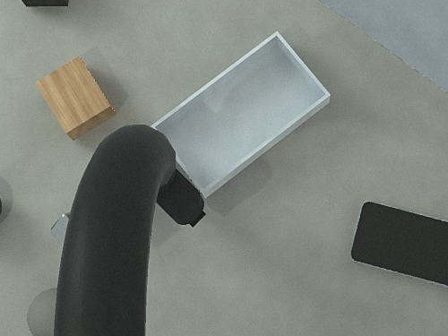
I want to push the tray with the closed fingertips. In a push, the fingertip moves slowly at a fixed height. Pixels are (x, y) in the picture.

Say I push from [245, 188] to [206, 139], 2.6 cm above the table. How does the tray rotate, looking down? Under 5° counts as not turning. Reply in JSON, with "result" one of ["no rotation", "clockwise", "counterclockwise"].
{"result": "clockwise"}
